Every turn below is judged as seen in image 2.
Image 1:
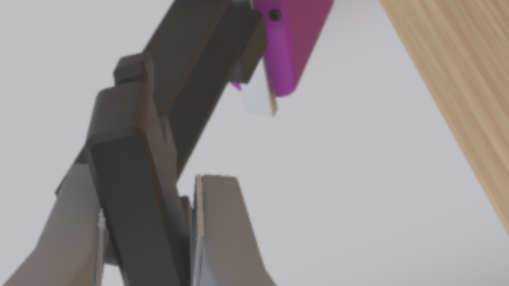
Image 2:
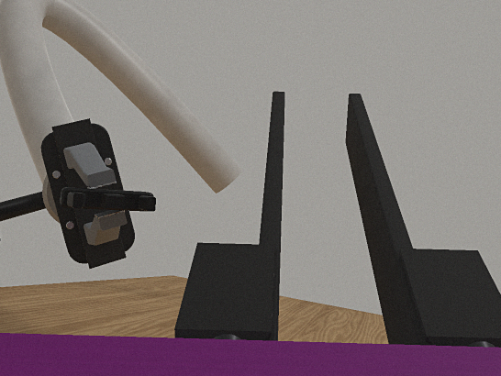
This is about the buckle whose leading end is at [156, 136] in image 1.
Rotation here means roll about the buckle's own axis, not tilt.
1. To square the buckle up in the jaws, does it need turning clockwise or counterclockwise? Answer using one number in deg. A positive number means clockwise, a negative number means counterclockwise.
-19
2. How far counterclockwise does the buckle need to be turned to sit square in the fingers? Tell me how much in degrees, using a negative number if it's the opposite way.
19
